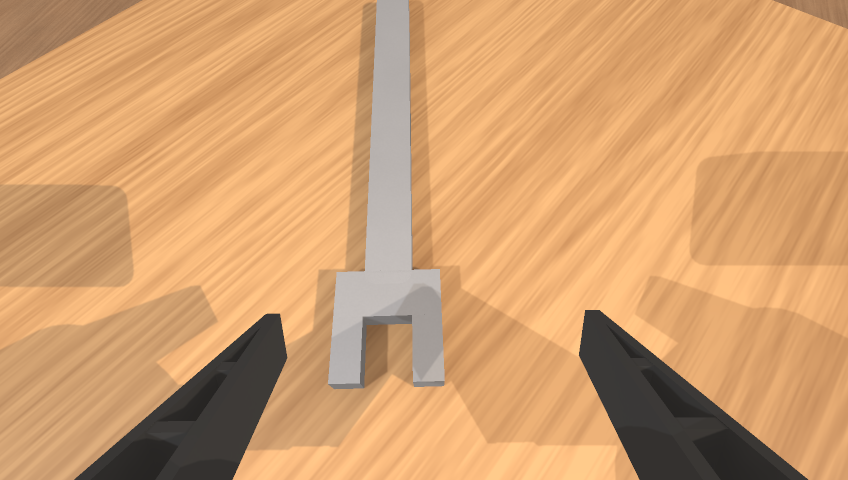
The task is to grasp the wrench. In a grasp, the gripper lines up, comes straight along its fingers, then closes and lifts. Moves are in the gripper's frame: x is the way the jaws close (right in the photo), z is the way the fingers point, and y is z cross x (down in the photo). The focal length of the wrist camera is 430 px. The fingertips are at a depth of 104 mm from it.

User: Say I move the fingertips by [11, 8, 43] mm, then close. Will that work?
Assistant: No

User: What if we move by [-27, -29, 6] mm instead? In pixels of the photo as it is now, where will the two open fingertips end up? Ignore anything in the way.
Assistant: [158, 217] and [467, 212]

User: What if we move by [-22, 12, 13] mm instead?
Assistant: [228, 346] and [483, 344]

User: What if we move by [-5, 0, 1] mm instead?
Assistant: [262, 334] and [558, 331]

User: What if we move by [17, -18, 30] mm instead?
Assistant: [364, 222] and [613, 218]
